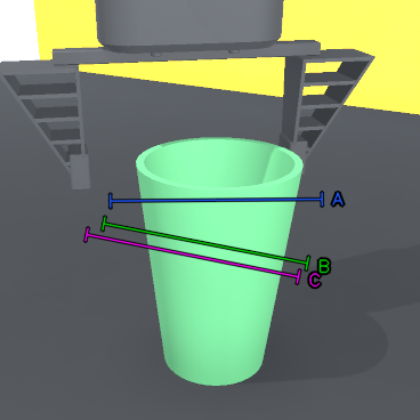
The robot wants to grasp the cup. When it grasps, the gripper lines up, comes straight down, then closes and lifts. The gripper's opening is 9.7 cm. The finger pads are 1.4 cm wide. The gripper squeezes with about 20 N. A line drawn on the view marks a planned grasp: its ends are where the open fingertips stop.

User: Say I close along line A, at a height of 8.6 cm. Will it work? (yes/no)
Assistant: yes
